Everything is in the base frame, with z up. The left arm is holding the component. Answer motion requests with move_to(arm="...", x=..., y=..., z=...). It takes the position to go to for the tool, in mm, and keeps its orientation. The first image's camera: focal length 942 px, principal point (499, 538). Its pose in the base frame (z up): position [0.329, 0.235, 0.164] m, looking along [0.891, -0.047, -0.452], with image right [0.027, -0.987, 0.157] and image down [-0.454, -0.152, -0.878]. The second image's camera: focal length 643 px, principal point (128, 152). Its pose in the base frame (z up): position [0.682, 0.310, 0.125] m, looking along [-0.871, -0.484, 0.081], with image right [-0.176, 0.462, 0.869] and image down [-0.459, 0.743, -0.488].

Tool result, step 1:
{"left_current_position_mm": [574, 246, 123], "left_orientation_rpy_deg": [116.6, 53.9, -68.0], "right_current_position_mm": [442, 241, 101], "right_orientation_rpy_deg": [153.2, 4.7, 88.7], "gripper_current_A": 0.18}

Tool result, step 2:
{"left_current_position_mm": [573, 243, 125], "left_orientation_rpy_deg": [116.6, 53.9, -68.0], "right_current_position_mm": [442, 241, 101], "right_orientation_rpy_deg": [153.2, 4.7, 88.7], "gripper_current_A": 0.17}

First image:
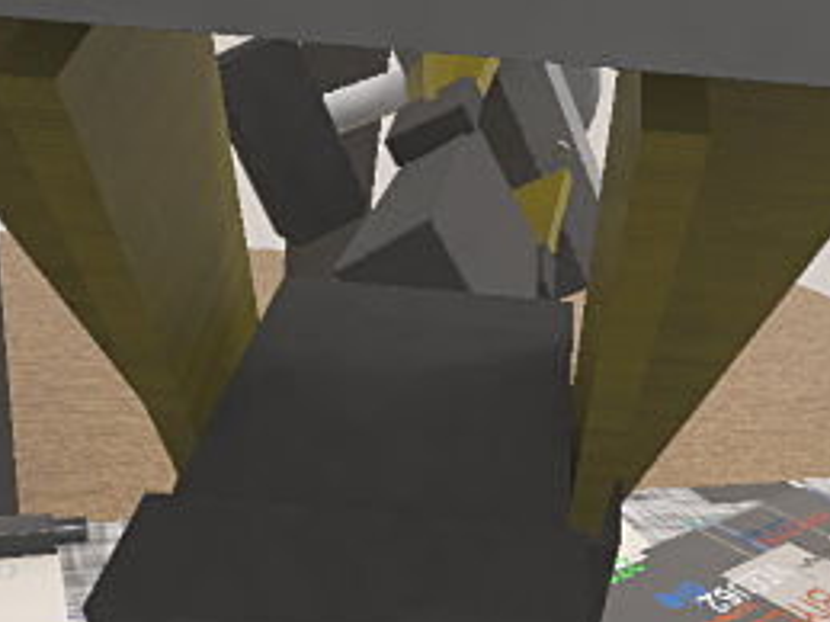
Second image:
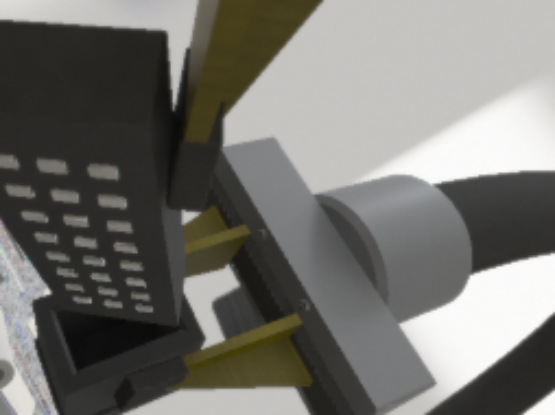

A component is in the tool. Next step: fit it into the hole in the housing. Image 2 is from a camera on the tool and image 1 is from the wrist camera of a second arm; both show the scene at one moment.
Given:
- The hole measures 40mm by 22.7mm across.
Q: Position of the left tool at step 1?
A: [574, 246, 123]
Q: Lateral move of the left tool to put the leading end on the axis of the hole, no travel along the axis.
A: move_to(arm="left", x=573, y=241, z=125)
